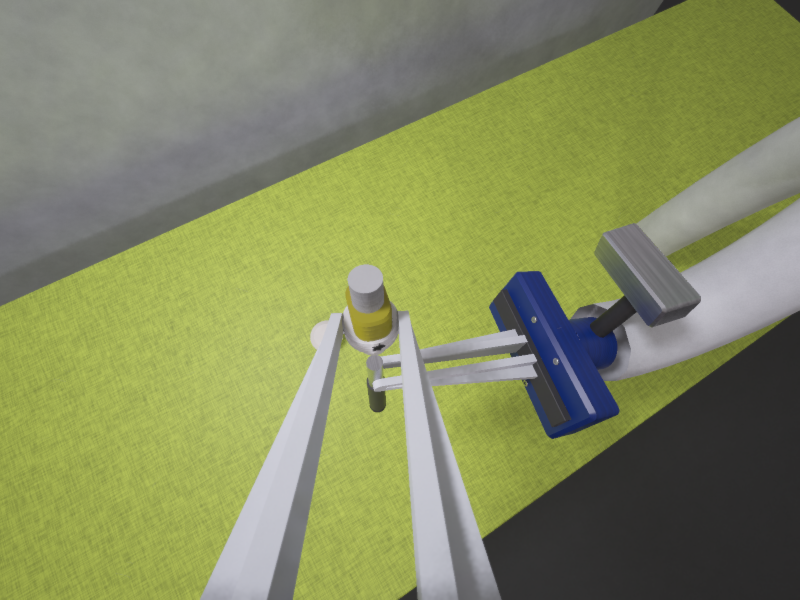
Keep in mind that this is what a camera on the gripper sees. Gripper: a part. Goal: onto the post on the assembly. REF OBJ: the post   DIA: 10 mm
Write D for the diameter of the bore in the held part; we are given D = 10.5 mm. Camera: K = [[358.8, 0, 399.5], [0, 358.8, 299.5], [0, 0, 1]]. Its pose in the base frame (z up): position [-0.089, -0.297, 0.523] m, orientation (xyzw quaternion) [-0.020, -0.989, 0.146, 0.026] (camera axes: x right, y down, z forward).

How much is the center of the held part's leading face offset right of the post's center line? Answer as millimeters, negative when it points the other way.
+0.2
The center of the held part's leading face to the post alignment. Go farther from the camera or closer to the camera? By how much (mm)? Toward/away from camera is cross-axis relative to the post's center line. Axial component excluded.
2.3 mm farther
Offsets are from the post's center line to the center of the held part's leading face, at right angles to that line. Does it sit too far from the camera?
No.
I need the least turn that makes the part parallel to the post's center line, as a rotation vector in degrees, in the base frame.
[0, -1, 0]
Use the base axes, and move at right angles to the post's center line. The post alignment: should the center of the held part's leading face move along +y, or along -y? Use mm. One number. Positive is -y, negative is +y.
+2.2
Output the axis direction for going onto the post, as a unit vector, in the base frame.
[0.00, 0.26, -0.96]
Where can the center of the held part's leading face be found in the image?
(373,341)
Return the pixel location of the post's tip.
(374,362)
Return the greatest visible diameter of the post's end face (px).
17
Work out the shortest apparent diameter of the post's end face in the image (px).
16
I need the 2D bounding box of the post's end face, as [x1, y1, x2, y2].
[366, 354, 383, 370]
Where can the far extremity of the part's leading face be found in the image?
(372,328)
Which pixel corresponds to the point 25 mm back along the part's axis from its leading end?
(370,317)
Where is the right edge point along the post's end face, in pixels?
(383,361)
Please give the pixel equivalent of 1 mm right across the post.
1.7
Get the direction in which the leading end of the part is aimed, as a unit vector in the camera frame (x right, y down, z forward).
[-0.01, 0.54, 0.84]
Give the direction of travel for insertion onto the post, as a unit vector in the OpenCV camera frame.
[-0.03, 0.53, 0.85]
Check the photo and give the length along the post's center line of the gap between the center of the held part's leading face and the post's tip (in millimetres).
33.1
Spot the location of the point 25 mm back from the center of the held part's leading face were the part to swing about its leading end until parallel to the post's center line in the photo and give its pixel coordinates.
(371,317)
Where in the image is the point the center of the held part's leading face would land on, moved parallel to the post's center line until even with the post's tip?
(375,366)
